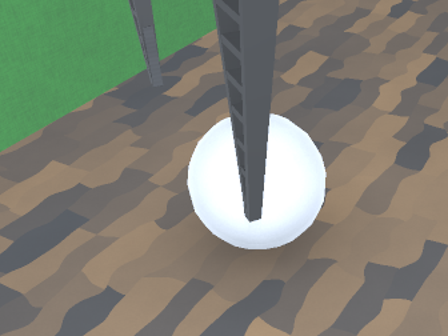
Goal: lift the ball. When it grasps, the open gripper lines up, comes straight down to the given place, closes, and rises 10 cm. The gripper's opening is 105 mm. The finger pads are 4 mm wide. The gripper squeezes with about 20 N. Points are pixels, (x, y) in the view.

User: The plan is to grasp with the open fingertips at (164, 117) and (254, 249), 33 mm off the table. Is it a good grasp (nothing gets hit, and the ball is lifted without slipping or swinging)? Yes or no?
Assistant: No
